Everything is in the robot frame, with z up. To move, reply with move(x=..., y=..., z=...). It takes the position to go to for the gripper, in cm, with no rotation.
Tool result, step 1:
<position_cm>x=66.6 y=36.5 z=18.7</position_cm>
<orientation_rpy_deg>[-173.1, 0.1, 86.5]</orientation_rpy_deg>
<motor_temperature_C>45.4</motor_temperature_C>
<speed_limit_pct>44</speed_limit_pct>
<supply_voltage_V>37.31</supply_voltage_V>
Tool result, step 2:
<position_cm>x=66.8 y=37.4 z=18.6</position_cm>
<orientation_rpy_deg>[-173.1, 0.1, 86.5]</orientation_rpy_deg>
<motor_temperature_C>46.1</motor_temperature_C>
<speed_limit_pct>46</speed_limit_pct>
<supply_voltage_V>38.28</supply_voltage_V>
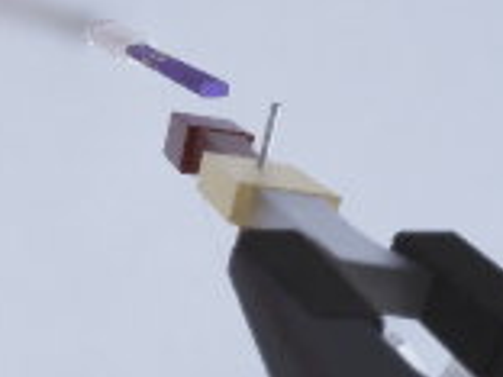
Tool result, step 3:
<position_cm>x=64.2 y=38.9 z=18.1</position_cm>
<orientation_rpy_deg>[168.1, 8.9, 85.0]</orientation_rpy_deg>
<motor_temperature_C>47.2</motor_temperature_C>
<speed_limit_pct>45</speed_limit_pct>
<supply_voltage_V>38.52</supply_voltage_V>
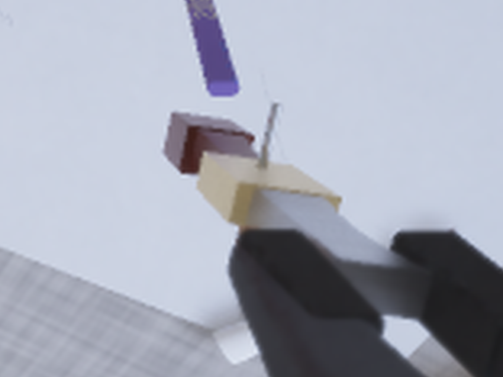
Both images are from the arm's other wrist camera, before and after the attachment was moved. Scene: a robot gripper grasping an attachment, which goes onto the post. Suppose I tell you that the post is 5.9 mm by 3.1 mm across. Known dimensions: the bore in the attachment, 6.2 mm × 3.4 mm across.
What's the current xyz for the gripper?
x=64.2 y=38.9 z=18.1
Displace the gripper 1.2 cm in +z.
move(x=64.2, y=38.9, z=19.3)
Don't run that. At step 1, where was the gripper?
x=66.6 y=36.5 z=18.7
